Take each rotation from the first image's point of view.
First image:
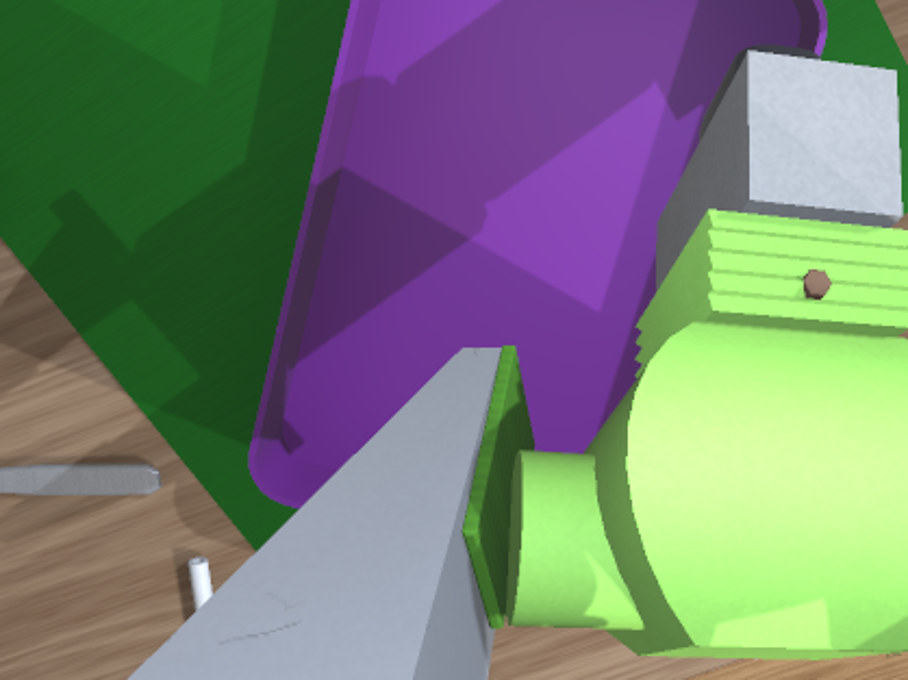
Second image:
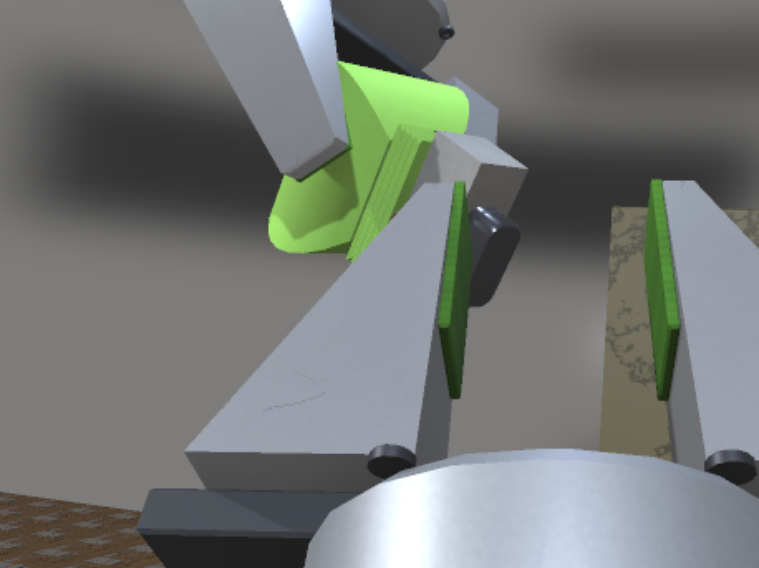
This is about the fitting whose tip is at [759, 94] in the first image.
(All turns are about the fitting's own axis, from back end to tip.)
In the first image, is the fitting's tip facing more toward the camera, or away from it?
Away

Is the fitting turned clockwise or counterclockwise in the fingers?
Clockwise
